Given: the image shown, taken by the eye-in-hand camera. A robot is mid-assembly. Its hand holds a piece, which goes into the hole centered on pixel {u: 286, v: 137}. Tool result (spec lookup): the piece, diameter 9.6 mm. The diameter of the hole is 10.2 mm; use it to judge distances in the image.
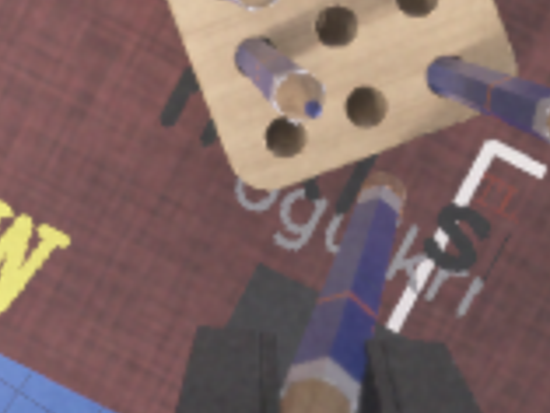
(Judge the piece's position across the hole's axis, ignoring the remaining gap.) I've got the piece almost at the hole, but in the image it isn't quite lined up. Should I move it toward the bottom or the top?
top

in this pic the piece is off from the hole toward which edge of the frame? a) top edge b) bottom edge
b

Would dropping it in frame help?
No

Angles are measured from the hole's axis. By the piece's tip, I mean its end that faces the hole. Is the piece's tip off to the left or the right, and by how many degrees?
The right, 17°

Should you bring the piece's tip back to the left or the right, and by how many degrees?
The left, 17°

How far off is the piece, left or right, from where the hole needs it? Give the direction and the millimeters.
19.7 mm right
